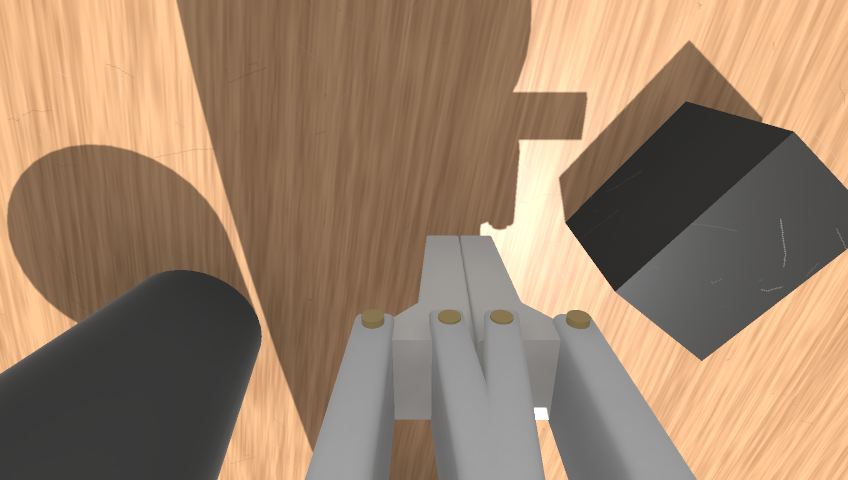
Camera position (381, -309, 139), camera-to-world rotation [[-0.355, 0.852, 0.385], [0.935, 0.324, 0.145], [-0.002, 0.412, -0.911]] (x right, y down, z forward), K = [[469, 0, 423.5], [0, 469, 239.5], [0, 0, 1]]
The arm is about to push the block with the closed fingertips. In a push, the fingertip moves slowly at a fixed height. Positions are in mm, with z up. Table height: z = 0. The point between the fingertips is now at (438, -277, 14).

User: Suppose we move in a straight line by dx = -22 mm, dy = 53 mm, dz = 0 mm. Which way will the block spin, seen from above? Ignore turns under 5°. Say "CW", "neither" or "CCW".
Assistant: CCW

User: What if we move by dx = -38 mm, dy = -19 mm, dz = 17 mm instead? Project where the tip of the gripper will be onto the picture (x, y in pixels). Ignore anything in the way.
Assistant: (451, 137)

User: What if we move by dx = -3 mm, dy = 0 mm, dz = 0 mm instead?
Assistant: (461, 258)
